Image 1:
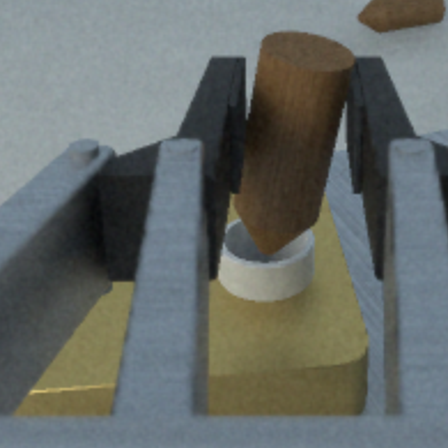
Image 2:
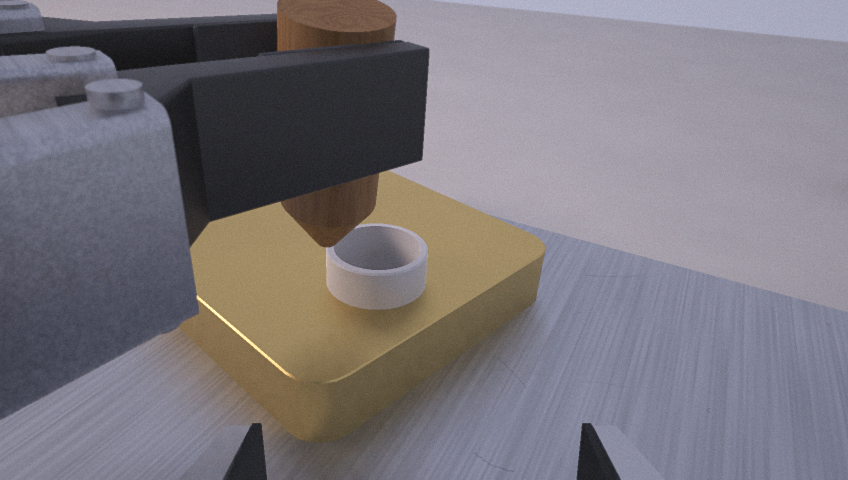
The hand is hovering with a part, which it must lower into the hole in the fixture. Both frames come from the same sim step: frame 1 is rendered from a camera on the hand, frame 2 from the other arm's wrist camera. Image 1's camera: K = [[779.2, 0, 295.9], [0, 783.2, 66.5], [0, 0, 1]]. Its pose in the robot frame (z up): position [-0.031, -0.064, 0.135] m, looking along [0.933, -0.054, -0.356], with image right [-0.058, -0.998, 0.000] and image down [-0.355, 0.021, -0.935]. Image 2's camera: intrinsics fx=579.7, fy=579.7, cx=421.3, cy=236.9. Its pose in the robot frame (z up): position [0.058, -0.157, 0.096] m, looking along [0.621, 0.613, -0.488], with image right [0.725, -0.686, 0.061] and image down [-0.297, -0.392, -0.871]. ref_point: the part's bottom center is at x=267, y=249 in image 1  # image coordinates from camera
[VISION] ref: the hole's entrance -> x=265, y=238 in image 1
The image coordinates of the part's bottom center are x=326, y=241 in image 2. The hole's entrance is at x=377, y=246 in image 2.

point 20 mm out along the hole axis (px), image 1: x=264, y=166
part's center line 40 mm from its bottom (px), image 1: x=299, y=92
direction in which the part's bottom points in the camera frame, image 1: [-0.18, 0.90, 0.39]
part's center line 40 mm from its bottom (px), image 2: x=335, y=65
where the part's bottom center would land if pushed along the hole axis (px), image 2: x=327, y=267
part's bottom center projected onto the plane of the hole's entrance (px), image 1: x=267, y=273
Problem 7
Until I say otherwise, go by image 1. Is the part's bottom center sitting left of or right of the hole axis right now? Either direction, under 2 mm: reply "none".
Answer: none
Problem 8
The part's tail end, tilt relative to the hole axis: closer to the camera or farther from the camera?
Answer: closer
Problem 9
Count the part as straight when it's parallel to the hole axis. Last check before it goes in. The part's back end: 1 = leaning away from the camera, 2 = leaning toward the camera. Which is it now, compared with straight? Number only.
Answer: 2
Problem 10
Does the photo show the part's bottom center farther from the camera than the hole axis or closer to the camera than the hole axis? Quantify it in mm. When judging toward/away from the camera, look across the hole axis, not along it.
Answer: closer, 15 mm
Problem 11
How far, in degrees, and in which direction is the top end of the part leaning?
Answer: 10° to the right
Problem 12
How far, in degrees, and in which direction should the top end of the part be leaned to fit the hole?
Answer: 10° to the left
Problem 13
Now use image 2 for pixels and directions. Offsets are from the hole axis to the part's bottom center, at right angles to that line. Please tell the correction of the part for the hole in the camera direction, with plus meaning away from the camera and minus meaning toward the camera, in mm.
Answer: +9 mm
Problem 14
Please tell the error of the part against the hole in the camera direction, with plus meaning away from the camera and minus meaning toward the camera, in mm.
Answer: -9 mm
